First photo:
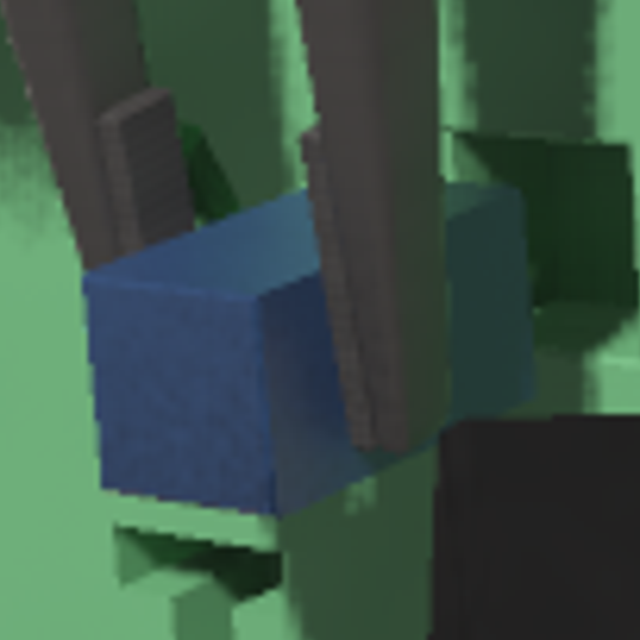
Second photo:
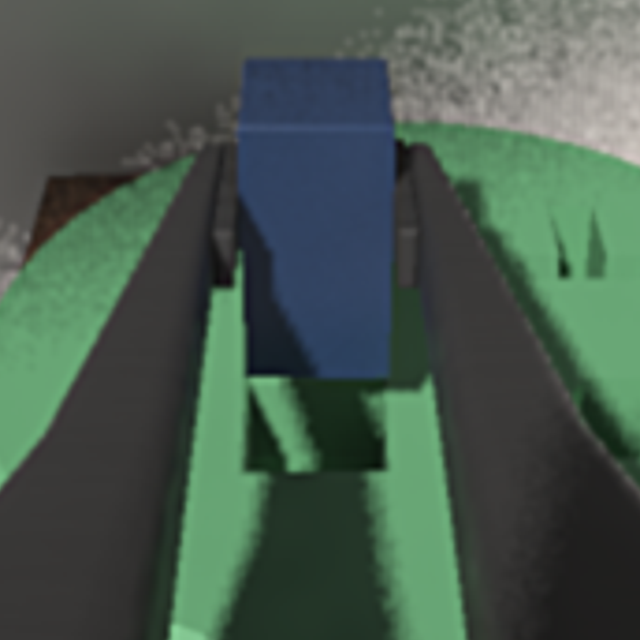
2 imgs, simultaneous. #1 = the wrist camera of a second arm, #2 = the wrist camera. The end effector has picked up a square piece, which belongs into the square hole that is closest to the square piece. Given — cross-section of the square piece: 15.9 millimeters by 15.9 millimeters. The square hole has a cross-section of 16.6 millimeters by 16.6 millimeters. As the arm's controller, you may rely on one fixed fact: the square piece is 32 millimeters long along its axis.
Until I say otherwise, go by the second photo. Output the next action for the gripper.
It's lined up and straight, so slide it straight in.
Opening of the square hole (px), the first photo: (542, 246)
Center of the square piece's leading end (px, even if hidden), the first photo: (445, 281)
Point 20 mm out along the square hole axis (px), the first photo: (387, 310)
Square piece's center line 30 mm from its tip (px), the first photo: (191, 390)
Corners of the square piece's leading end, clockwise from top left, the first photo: (356, 175), (520, 191), (535, 389), (372, 368)
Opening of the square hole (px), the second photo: (316, 420)
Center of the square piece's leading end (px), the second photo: (316, 336)
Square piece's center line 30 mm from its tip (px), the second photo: (316, 105)
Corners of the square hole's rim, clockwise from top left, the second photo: (248, 376), (382, 375), (388, 468), (243, 469)
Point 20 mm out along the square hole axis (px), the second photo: (315, 281)
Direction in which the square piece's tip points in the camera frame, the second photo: [-0.01, 0.88, 0.47]
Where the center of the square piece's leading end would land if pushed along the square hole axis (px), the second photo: (316, 422)
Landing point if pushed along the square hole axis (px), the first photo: (541, 241)
